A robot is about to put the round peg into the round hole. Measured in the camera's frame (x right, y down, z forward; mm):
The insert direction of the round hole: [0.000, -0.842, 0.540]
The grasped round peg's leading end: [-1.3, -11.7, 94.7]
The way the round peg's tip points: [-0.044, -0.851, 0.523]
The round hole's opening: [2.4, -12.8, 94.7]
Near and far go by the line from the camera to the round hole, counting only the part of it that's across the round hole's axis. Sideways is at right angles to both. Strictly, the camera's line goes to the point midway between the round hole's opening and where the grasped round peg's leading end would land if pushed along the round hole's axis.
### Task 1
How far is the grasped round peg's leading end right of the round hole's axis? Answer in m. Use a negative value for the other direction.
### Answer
-0.0037
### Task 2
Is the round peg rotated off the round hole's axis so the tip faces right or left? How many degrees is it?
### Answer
Left, 3°
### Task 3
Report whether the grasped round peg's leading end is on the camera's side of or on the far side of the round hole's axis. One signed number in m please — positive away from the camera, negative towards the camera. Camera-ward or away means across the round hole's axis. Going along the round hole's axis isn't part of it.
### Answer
0.0006
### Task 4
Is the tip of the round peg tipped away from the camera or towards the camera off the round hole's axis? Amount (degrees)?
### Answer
Towards, 1°
